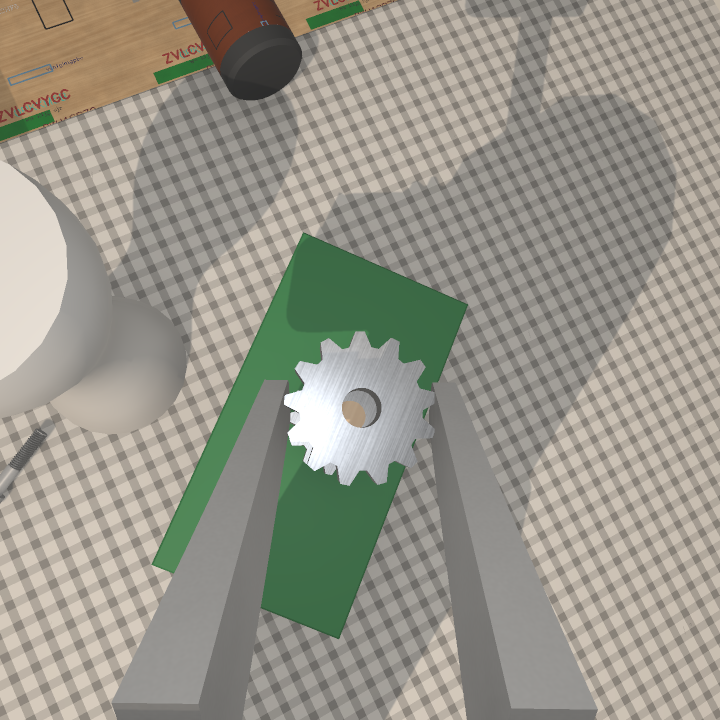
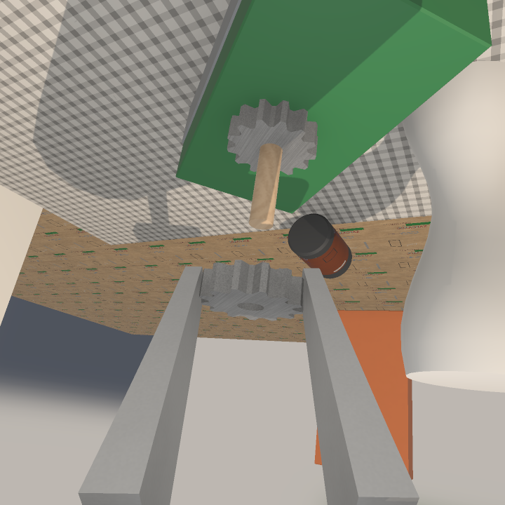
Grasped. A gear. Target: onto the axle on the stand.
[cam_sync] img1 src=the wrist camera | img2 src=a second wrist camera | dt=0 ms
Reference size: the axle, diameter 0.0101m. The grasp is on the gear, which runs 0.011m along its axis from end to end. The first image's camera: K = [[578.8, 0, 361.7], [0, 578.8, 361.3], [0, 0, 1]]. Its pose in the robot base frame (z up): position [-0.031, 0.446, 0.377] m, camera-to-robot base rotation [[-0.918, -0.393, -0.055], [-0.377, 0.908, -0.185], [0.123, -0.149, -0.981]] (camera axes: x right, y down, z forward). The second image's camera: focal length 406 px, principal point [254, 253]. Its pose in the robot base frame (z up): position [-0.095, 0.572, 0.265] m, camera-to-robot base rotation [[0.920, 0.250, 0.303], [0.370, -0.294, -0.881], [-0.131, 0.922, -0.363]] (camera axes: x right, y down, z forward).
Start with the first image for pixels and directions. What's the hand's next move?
Move the gear 0.7 mm toward the bottom of the picture. Then slide it straight on.
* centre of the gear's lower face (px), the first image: [358, 409]
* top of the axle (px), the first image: [349, 416]
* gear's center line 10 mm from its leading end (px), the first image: [361, 407]
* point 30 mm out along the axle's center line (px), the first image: [361, 410]
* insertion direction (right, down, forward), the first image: [-0.12, 0.15, 0.98]
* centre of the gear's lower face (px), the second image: [253, 280]
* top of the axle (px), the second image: [260, 224]
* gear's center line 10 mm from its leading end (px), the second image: [250, 304]
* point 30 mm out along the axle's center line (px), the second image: [251, 293]
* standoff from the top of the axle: 24.1 mm
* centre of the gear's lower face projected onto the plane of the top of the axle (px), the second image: [261, 225]
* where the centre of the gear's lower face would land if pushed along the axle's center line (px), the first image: [349, 414]
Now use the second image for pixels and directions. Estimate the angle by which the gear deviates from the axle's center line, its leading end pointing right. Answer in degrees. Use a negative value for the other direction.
-1
